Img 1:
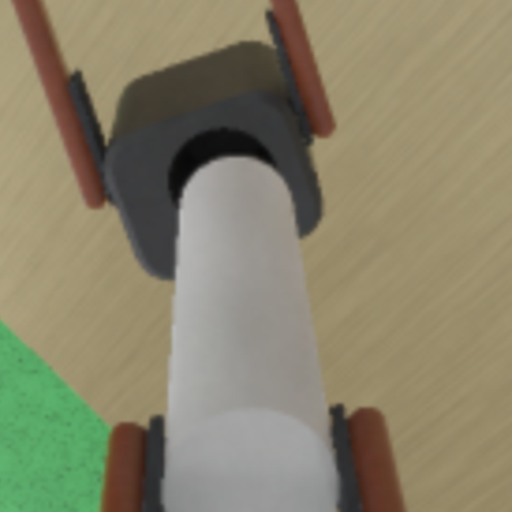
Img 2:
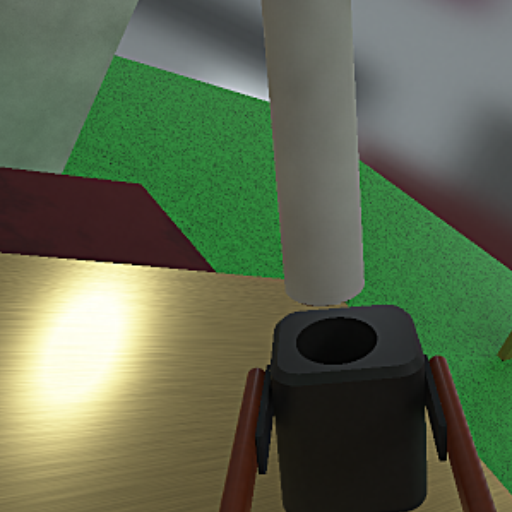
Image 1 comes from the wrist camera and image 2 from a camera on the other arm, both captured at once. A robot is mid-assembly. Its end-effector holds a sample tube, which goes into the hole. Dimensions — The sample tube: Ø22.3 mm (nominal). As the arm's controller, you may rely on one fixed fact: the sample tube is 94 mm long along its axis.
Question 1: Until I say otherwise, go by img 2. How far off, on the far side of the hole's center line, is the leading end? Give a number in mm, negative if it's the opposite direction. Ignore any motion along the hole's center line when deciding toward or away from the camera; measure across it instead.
0.7

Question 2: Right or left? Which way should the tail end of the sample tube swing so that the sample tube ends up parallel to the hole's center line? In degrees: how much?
0°

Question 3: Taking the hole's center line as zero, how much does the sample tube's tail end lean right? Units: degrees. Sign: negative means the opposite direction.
0
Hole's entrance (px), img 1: (223, 180)
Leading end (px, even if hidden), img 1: (236, 208)
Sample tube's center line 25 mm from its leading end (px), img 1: (239, 260)
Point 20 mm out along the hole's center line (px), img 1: (224, 216)
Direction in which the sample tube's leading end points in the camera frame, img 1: [-0.04, -0.17, 0.98]
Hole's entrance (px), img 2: (336, 339)
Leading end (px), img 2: (325, 287)
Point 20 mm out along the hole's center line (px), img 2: (332, 275)
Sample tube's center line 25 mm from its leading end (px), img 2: (319, 203)
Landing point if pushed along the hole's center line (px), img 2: (328, 338)
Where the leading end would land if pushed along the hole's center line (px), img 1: (234, 179)

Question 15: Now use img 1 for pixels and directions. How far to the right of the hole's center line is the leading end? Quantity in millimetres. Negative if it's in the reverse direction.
2.5

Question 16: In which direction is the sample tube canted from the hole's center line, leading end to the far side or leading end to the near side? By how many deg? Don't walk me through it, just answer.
0°
